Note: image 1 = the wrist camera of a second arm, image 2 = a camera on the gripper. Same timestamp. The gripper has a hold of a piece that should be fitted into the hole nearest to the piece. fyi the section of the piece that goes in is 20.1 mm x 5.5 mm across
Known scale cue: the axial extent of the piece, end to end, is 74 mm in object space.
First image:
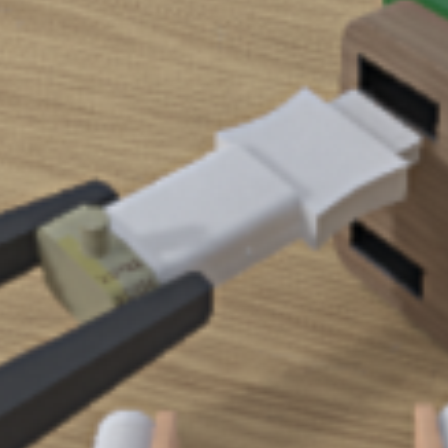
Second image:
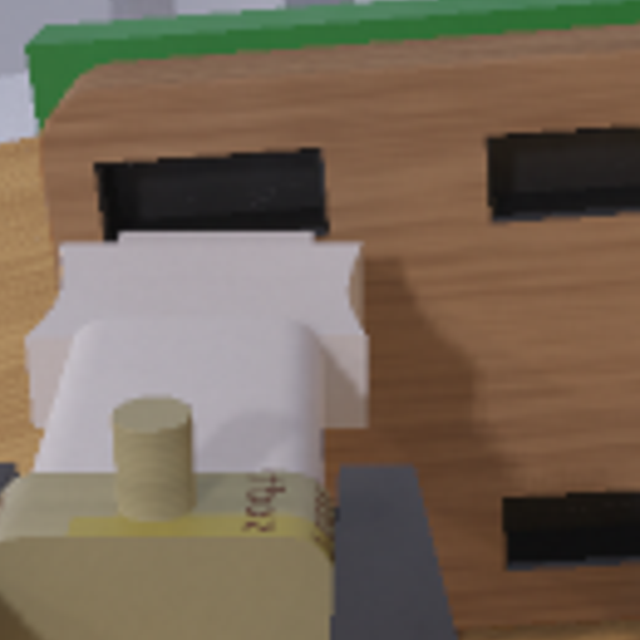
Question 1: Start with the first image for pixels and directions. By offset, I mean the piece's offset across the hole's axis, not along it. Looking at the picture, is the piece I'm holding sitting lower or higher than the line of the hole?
lower

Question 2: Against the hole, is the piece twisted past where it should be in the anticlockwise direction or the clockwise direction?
clockwise

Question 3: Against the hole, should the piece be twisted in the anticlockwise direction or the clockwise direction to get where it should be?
anticlockwise

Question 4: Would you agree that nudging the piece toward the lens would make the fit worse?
No

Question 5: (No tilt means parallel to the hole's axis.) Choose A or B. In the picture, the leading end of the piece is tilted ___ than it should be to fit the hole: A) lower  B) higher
B
